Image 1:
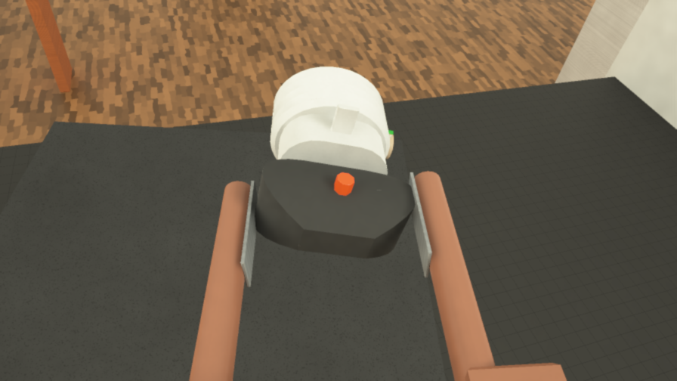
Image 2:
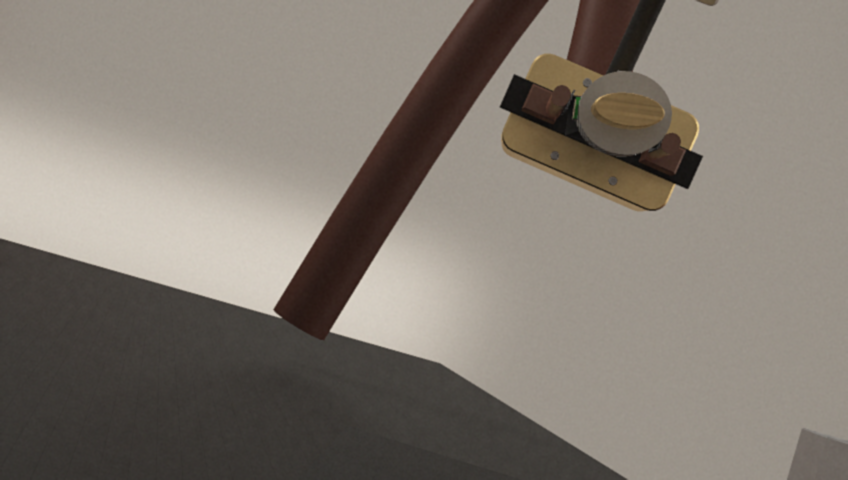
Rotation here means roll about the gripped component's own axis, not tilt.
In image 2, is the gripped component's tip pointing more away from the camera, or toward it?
Toward
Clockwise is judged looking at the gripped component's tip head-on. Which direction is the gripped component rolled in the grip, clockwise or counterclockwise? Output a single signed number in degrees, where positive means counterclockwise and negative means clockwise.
15.7
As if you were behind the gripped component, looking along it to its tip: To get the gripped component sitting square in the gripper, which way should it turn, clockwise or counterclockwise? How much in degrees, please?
15.7° counterclockwise
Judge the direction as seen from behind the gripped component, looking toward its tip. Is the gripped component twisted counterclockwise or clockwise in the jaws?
Clockwise
